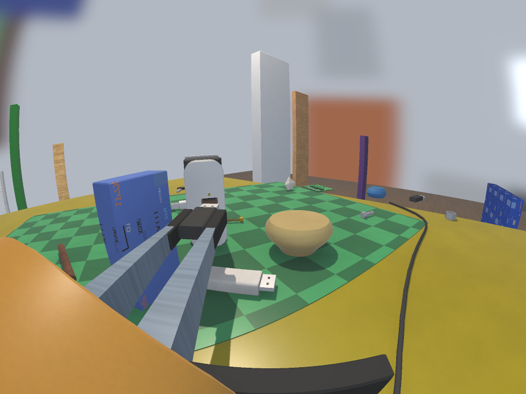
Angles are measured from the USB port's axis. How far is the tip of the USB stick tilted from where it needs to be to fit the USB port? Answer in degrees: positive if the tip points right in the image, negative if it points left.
+18.5°
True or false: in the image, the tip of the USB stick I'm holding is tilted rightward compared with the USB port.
True
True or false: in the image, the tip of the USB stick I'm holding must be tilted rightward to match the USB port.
False
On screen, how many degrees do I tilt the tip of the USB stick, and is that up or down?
2.4°, down
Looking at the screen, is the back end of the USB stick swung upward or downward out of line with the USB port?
downward
